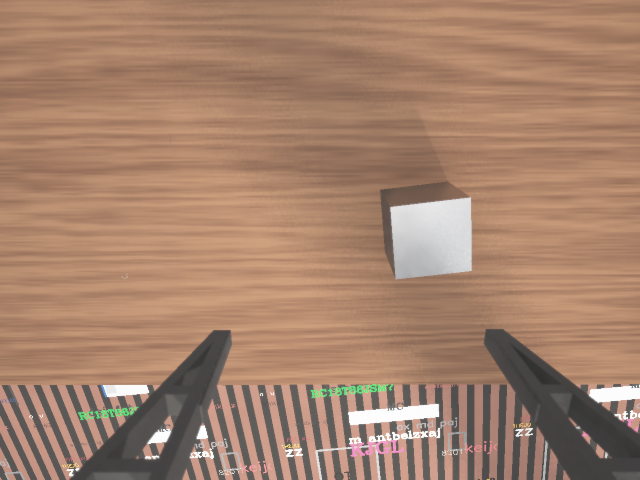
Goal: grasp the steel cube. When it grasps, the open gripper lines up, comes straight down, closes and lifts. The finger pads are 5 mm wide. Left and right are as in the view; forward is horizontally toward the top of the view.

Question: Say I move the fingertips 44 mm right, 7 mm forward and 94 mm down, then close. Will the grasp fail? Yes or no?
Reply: No

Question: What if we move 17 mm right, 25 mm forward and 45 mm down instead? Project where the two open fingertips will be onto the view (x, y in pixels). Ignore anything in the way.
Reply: (295, 217) and (494, 216)

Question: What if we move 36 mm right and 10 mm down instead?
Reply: (348, 321) and (584, 320)

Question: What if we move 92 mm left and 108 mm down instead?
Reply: (105, 227) and (243, 227)

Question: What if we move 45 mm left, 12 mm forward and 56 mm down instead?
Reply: (150, 239) and (331, 238)

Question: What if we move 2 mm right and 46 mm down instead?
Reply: (260, 274) and (448, 274)

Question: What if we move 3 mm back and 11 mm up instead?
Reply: (223, 367) and (498, 366)

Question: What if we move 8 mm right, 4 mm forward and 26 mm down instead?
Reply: (268, 288) and (481, 287)

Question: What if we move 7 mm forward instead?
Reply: (229, 317) and (487, 316)
